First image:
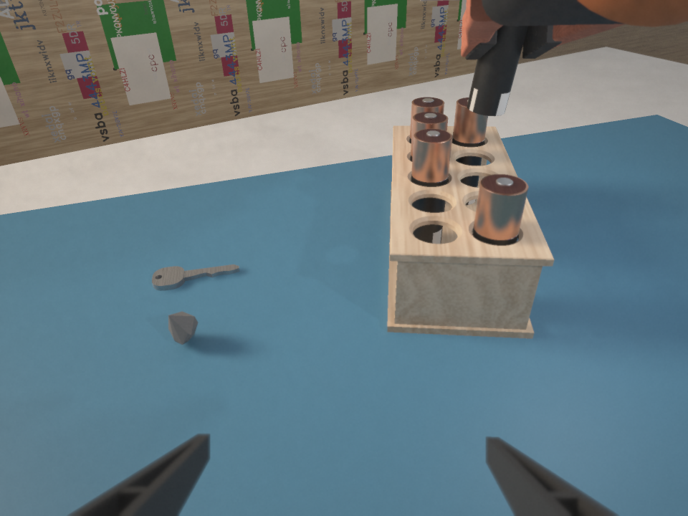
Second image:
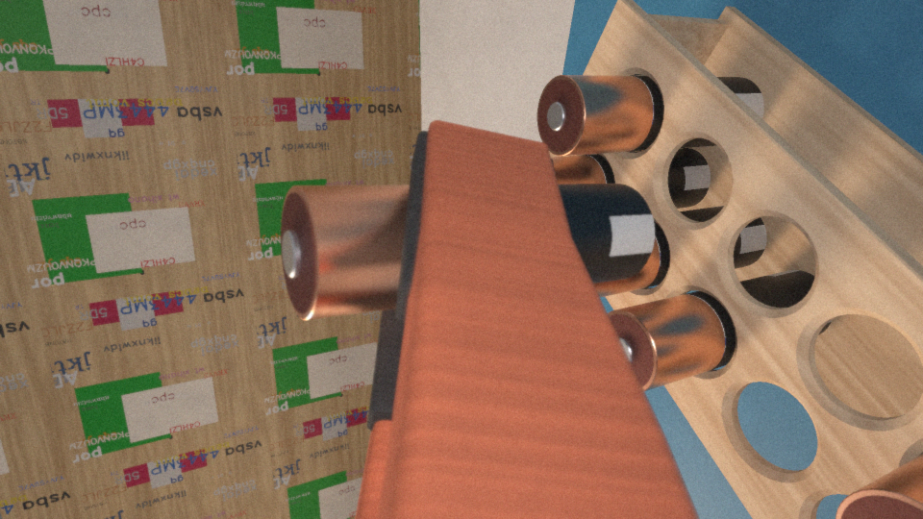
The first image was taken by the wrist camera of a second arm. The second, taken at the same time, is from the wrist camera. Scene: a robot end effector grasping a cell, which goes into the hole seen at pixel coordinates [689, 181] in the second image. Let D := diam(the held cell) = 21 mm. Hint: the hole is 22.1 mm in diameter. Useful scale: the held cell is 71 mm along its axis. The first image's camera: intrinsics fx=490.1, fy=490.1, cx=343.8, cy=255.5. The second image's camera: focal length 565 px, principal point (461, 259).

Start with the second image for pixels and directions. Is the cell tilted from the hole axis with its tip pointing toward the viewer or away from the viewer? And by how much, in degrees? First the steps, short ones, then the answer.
If it were straight, the cell would be seen about 48° from end-on
It's seen about 44° from end-on
Its tail end leans 48 - 44 = 4° toward the viewer, so its tip points away from the viewer
Answer: 4° away

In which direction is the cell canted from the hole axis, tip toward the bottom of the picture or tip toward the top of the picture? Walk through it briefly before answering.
Tip at (617, 231)
50 mm back along its center line: (411, 245)
If it were straight, that would be at (405, 263)
The difference has a component of 17.4 px toward the top of the picture
At about 5.65 px/mm, that's 17.4 / 5.65 = 3.1 mm
Its tail end leans asin(3.1 / 50) = 4° that way, so its tip points toward the bottom of the picture
Answer: down

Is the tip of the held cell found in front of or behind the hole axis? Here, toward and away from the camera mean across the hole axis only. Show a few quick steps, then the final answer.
The second image: tip at (617, 231), hole at (689, 181)
The first image: tip at (485, 109), hole at (473, 157)
Let g be the gap along the axis, d the offset away from the second image's camera, and s the offset downward in the second image
s ≈ 9.8 mm
In the second image it looks 15.3 mm out along the axis: 0.66 g + 0.75 d - 0.04 s = 15.3
In the first image it looks 3.0 mm across the axis (right is positive): -0.86 d - 0.51 s = 3.0
Solving: g = 34.3 mm, d = -9.3 mm
Answer: in front

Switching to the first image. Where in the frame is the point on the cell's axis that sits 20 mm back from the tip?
(494, 73)

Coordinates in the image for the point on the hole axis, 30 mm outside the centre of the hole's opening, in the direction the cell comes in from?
(480, 109)

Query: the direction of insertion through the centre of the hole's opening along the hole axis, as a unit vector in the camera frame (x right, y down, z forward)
[0.02, 0.82, 0.58]

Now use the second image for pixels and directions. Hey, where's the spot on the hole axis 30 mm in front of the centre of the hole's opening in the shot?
(600, 190)

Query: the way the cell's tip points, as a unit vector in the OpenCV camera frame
[0.86, -0.07, 0.51]

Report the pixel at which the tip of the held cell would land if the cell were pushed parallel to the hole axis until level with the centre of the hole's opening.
(723, 215)

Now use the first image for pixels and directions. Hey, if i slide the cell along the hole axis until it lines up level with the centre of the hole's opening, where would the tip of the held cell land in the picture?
(477, 166)
